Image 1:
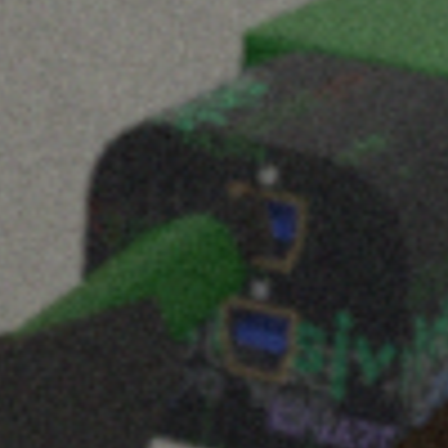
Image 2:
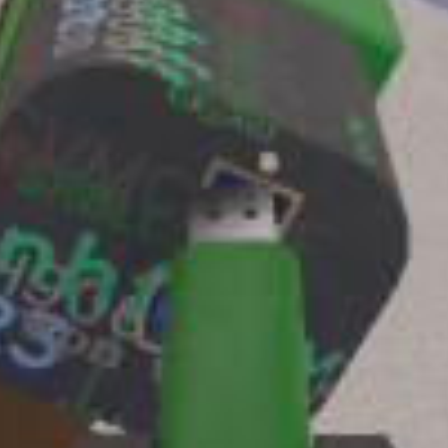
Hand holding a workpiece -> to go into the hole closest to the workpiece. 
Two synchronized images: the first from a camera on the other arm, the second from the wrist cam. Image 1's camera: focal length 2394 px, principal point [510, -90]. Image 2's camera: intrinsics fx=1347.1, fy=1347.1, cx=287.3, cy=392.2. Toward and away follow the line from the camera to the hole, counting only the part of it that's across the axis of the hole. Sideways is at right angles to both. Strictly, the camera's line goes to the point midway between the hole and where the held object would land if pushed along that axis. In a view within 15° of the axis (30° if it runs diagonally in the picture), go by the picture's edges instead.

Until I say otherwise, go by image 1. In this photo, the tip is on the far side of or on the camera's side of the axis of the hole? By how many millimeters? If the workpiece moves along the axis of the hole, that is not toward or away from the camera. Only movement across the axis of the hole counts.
0.2 mm to the far side
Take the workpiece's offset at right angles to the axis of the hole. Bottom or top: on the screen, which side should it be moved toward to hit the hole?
bottom
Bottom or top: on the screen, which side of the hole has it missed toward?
top
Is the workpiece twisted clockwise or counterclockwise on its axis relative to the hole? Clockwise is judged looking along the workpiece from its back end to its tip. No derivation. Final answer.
Counterclockwise
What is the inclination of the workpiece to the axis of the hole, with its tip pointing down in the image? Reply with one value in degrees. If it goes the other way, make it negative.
-4
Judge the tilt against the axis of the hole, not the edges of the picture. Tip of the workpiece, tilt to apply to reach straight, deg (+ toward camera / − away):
-3°
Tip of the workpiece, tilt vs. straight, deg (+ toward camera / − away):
3°
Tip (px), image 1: [244, 223]
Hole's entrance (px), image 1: [265, 228]
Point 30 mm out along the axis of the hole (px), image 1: [141, 303]
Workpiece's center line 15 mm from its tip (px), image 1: [183, 269]
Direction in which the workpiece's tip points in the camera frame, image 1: [0.37, -0.24, 0.90]
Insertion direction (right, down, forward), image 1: [0.37, -0.16, 0.92]
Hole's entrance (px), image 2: [240, 214]
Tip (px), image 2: [235, 215]
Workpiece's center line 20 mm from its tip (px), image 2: [234, 334]
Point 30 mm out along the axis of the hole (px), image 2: [251, 378]
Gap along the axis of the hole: 3.3 mm
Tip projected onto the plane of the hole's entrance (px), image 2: [234, 200]
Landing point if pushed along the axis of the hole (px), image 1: [256, 216]
